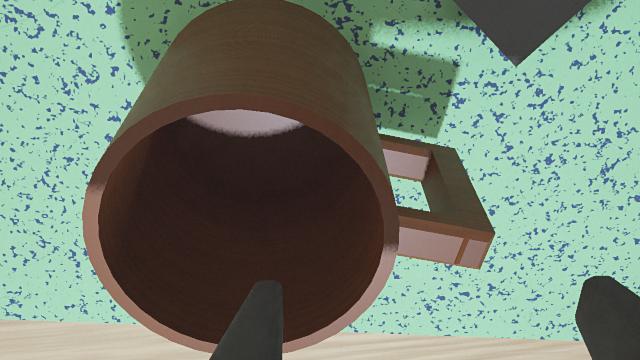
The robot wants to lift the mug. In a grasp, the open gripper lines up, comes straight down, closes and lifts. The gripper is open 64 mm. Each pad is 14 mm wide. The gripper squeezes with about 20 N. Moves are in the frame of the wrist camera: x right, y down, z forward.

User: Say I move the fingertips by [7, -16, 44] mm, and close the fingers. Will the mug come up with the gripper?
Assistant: Yes.
